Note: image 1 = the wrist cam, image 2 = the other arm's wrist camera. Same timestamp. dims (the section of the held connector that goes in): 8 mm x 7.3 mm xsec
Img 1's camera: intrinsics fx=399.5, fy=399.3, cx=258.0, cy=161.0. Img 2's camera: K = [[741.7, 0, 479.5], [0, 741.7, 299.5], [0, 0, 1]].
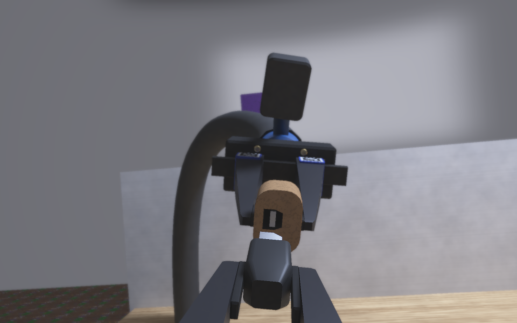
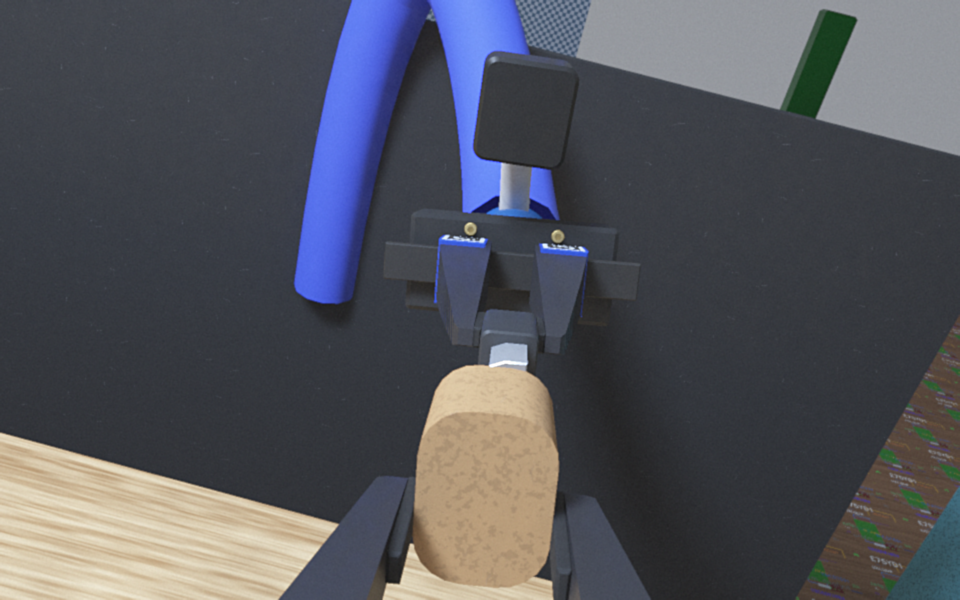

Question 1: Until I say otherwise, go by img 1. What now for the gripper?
It's lined up and straight, so guide it straight in.
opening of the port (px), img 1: (272, 219)
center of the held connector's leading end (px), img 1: (270, 243)
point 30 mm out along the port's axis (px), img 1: (270, 247)
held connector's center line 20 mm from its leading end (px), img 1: (268, 269)
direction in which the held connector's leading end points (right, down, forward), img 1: [0.06, -0.16, 0.99]
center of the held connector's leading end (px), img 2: (506, 381)
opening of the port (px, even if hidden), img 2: (502, 439)
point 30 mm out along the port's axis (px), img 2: (506, 374)
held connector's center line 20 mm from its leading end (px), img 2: (508, 349)
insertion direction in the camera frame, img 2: [-0.05, 0.25, -0.97]
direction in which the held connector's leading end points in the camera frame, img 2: [-0.05, 0.25, -0.97]
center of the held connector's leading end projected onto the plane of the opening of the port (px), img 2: (504, 440)
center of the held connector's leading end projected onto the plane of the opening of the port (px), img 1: (272, 219)
